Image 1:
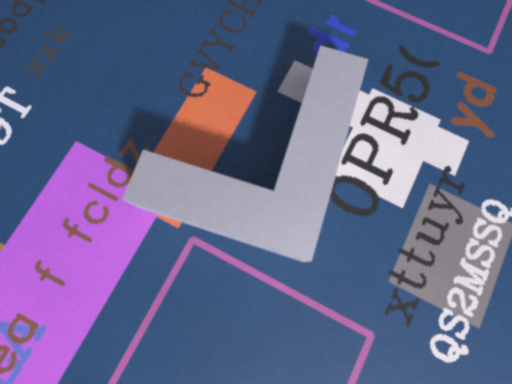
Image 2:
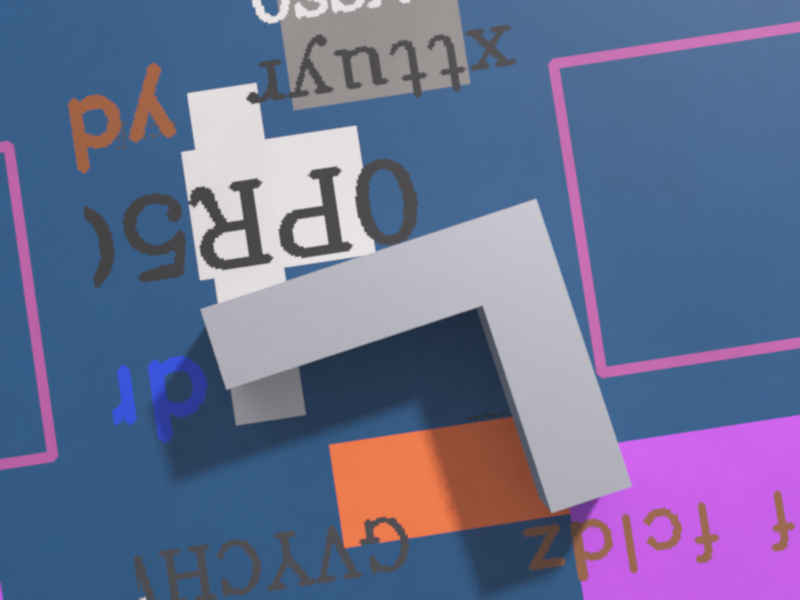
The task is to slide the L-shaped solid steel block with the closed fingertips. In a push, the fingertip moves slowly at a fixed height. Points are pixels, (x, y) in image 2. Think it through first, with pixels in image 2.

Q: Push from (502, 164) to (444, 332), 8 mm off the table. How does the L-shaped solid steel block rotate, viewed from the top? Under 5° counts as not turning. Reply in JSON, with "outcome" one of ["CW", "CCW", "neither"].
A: Center of mass: (446, 332)
The line of the push goes through the center of mass.
The fingertip meets that side 37° from head-on, so it slides along it, and the force ends up left of the center of mass.
That turns it clockwise.
Answer: {"outcome": "CW"}
